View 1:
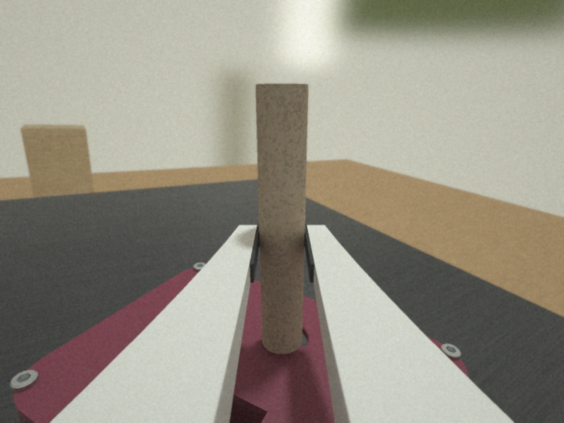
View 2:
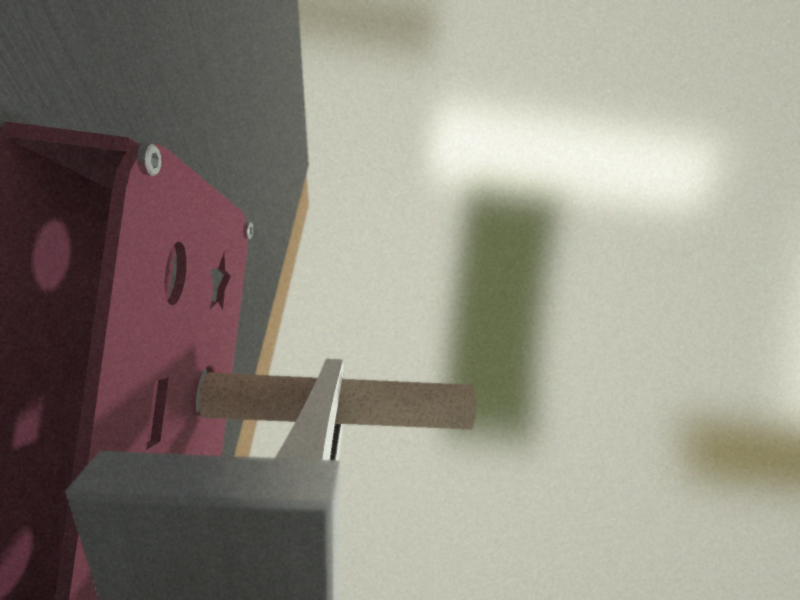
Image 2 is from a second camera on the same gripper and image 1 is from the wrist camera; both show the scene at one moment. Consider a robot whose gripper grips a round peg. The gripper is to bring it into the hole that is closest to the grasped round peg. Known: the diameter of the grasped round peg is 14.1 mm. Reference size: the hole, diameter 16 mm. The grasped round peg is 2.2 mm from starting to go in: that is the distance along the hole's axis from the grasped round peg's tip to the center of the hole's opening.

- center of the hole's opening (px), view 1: [286, 335]
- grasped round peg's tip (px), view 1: [281, 339]
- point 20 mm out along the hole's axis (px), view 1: [290, 288]
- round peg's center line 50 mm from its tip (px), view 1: [281, 204]
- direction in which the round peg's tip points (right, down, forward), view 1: [0.00, 0.94, 0.34]
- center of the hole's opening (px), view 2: [206, 390]
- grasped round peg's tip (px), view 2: [207, 395]
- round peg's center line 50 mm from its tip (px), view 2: [366, 402]
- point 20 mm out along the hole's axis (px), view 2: [268, 396]
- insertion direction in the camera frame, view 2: [-0.99, -0.11, -0.06]
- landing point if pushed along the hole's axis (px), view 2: [200, 394]
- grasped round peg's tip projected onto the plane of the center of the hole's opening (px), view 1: [281, 344]

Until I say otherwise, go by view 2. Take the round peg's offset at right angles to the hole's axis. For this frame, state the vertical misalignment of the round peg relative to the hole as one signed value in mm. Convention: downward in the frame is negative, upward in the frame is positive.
-1.3 mm

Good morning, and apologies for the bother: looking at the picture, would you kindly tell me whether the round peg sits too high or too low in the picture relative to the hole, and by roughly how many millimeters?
Too low, by 1.3 mm

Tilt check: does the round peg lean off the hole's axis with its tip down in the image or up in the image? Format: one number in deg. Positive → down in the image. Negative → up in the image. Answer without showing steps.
3

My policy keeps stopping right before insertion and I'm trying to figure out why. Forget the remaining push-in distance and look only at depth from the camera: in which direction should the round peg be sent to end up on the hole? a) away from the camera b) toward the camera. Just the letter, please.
a

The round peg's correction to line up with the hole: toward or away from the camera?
Away

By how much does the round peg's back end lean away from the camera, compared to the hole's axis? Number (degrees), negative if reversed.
-3

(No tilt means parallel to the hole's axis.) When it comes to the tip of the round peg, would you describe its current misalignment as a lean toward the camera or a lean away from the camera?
Away

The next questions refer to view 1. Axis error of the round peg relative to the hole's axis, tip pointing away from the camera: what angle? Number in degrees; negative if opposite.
1

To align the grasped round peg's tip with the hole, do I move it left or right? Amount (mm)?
right, 1.5 mm

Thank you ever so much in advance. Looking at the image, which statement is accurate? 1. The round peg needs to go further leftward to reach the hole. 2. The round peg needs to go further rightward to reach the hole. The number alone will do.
2
